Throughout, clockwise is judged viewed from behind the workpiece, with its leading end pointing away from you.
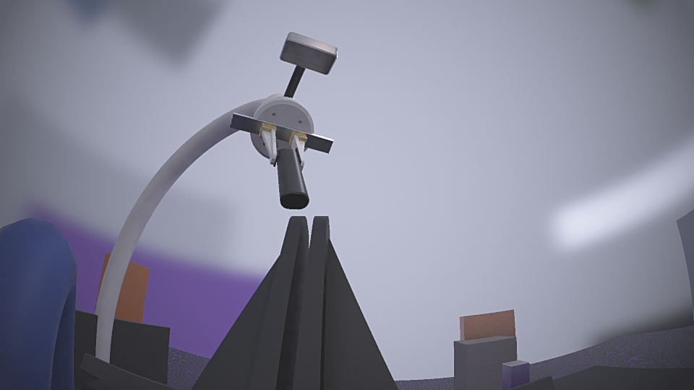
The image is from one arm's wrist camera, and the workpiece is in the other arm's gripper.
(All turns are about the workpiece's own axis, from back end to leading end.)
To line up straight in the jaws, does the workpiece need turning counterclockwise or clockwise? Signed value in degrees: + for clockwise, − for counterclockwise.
-11
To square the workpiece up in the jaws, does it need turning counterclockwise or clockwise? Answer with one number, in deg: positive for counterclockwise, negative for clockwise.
11
